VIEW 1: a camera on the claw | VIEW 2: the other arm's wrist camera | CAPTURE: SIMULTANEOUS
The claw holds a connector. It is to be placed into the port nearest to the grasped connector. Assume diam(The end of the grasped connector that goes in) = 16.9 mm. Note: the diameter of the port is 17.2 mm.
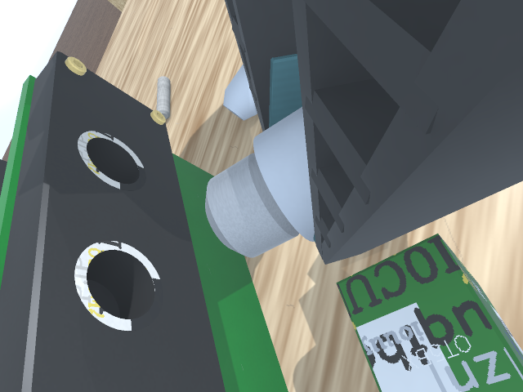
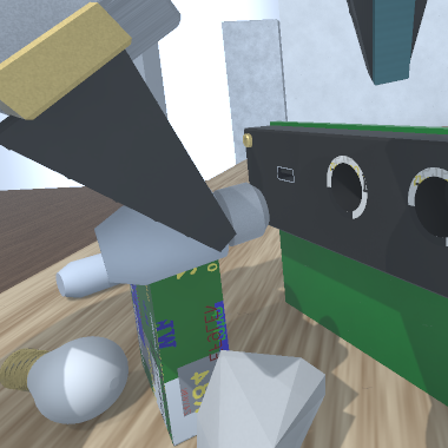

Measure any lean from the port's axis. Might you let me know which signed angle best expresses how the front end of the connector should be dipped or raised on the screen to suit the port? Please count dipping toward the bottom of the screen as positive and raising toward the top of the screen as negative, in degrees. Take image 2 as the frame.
+4°
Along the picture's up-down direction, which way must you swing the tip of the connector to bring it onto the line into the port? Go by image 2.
Downward
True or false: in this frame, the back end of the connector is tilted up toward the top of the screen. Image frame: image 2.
False
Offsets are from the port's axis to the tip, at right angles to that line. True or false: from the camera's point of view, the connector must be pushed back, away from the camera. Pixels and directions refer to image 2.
False
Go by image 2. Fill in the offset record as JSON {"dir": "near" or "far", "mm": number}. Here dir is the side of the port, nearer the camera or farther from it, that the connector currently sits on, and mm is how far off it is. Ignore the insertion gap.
{"dir": "far", "mm": 3.5}
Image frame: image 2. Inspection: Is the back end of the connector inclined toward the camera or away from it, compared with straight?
The back end is inclined 7° away from the camera.
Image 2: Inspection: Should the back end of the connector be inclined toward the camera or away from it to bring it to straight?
The back end should be inclined 7° toward the camera.
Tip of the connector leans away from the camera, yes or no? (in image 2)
No
